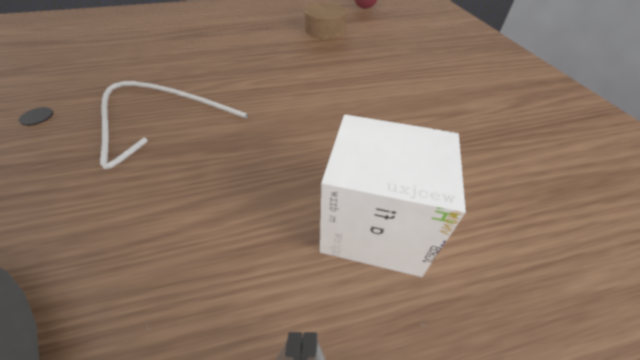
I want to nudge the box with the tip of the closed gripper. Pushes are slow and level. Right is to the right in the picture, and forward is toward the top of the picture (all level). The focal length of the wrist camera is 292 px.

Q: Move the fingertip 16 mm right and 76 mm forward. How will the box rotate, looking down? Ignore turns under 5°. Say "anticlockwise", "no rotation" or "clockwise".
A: clockwise

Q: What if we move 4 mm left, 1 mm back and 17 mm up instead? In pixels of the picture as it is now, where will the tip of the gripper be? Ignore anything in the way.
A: (289, 337)

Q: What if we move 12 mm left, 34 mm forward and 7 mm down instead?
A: (282, 276)

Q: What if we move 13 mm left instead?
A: (273, 345)

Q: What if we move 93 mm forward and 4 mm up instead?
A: (308, 179)
